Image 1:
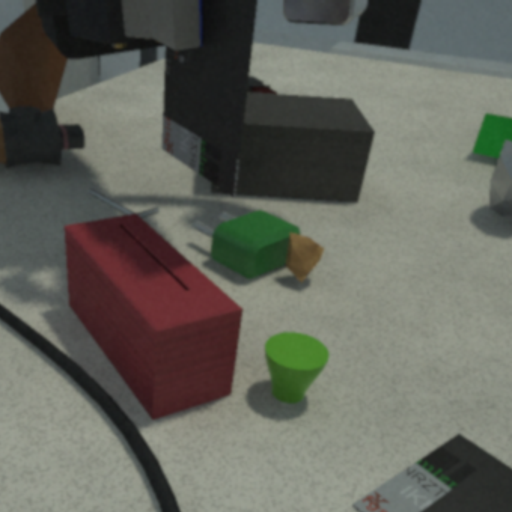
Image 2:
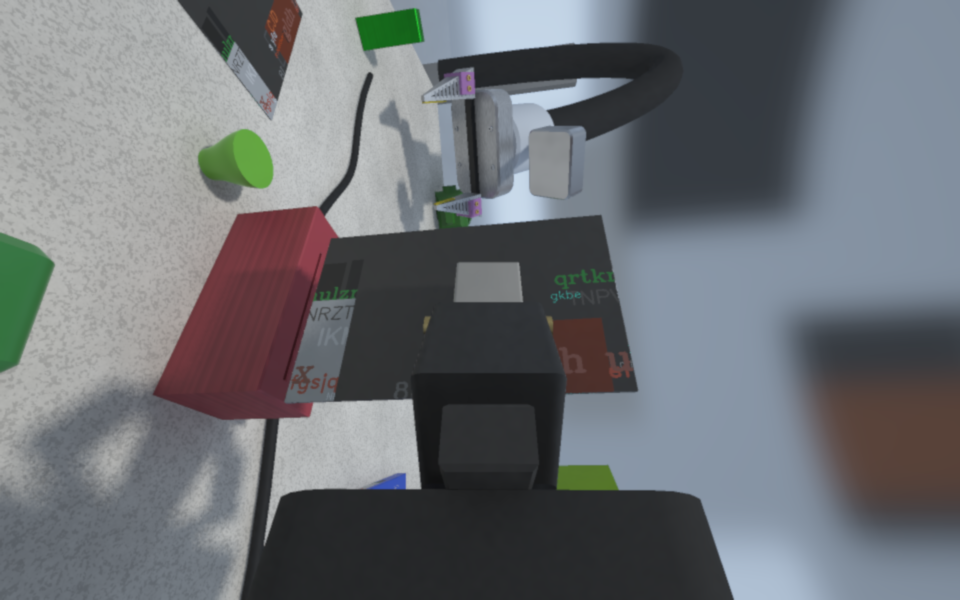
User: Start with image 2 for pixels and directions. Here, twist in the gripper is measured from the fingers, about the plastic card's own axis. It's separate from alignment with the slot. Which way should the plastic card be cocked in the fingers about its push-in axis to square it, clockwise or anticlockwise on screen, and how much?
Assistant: clockwise, 10°

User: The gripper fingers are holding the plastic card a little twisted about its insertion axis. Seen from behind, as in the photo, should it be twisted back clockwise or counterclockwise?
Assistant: Clockwise

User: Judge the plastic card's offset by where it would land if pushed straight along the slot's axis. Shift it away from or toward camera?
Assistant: Away
